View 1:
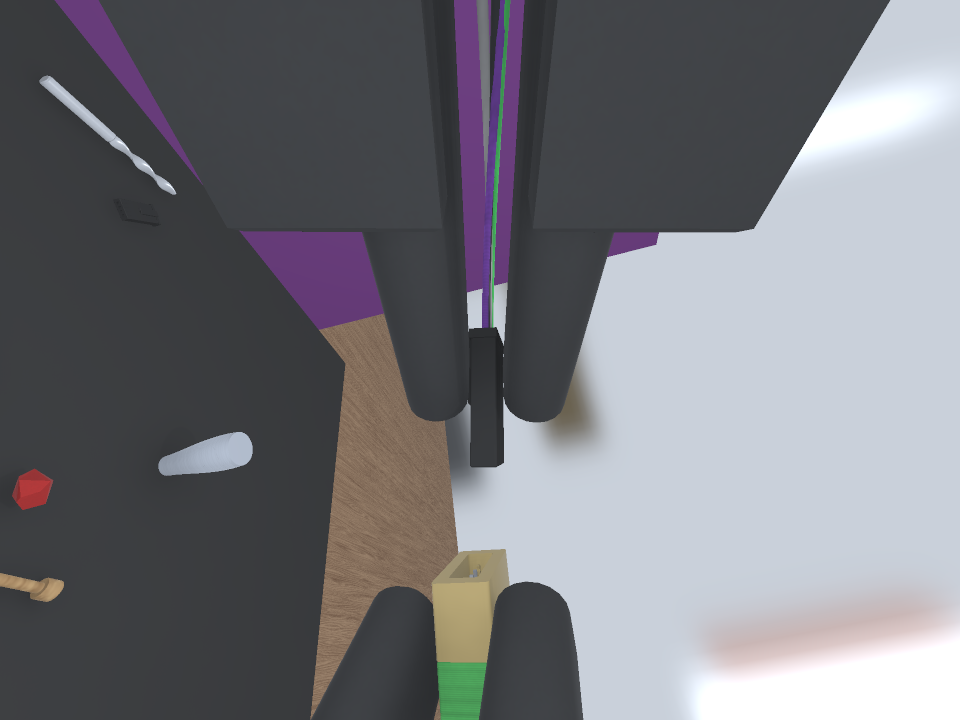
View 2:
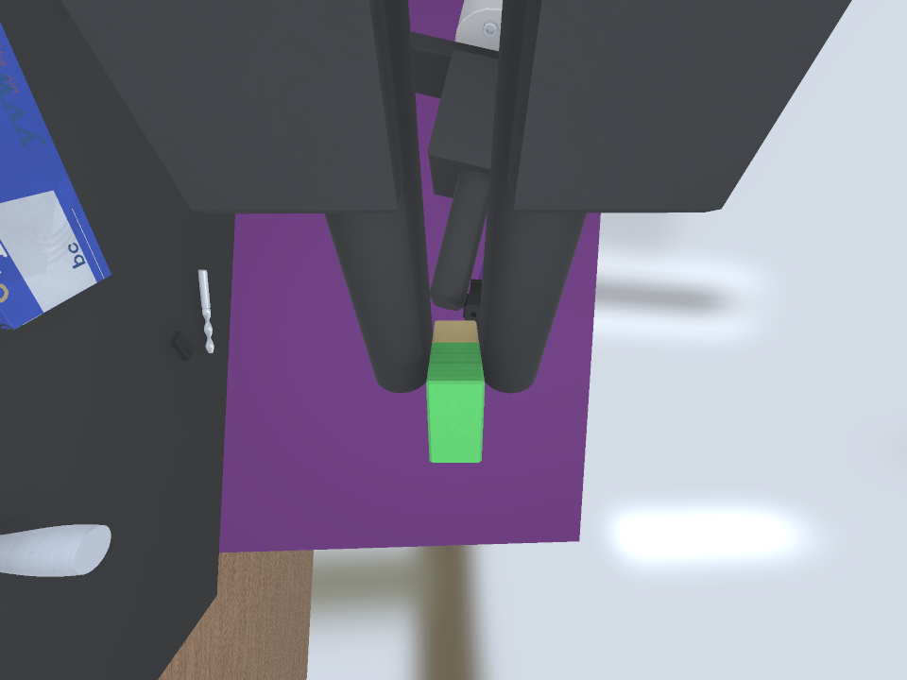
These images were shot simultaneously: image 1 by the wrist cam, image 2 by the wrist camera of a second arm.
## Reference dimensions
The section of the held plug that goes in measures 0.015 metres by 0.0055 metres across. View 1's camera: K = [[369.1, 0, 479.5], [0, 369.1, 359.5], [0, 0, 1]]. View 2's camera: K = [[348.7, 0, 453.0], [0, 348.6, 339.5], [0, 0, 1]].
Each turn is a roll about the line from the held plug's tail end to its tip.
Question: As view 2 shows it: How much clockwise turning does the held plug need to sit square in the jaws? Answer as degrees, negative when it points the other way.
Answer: 8
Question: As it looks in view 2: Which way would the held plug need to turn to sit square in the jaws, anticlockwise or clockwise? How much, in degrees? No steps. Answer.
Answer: Clockwise, 8°
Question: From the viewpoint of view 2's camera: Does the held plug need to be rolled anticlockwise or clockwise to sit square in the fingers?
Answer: Clockwise
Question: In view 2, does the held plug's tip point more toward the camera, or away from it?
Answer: Toward
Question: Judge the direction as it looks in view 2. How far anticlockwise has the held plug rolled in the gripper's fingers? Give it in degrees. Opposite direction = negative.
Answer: 8
